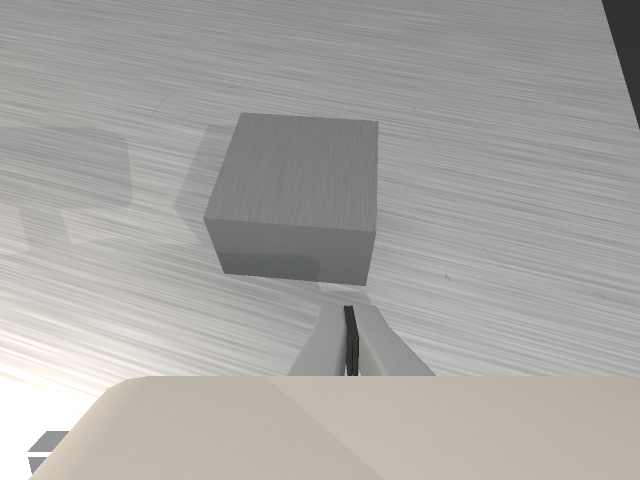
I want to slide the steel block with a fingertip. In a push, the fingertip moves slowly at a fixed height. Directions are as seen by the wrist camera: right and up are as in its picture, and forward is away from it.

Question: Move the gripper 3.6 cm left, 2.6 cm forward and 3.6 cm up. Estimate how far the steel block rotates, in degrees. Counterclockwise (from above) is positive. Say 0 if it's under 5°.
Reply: -17
